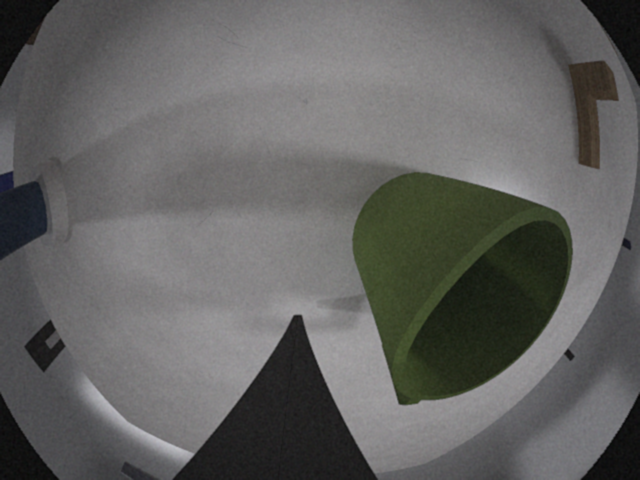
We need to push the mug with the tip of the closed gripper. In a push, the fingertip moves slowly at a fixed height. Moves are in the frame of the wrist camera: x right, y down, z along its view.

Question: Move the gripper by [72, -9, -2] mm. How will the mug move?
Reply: It slides, and turns counterclockwise by about 35° (seen from above).
